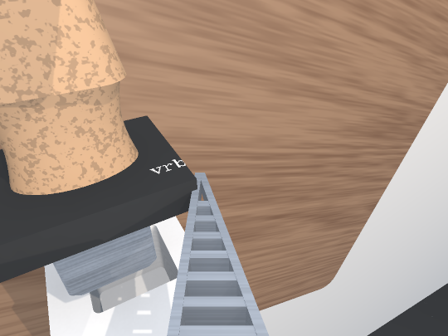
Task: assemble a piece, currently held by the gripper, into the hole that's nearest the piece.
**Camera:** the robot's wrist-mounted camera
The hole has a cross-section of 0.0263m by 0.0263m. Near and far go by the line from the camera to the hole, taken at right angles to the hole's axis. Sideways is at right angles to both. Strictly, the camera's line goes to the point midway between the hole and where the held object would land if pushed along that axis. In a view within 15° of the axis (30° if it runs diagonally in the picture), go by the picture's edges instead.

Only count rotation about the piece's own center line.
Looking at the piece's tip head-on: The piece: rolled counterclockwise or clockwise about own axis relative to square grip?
Clockwise

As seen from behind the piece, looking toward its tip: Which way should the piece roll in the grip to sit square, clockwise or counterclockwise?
Clockwise

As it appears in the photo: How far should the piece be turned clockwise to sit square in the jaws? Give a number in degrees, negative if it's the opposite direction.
30

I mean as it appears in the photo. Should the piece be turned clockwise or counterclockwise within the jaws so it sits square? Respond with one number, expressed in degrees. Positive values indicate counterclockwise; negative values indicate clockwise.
-30

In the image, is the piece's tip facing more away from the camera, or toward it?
Away
